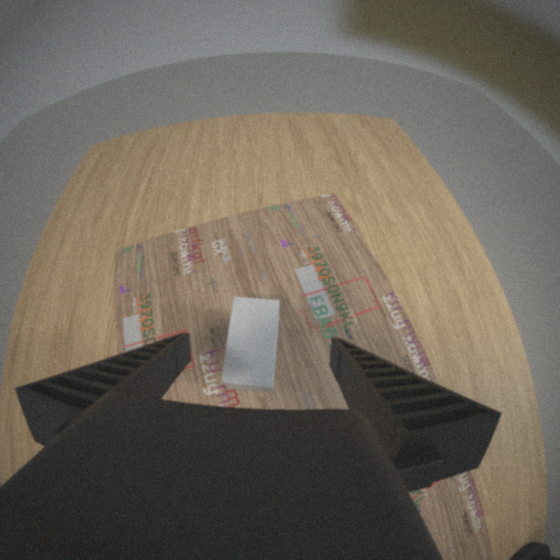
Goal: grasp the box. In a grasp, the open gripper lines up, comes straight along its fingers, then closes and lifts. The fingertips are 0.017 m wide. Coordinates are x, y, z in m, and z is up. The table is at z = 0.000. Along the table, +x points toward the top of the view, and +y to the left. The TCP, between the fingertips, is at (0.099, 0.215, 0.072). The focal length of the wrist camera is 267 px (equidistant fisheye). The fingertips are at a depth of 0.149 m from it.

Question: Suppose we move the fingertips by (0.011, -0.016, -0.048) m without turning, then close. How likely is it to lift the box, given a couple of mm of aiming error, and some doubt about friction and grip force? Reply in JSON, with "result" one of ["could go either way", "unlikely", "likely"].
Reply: {"result": "could go either way"}

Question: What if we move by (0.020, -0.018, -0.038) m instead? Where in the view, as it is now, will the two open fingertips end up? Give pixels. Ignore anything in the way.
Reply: (232, 335) and (342, 337)

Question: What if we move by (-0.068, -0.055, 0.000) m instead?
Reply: (283, 468) and (424, 453)
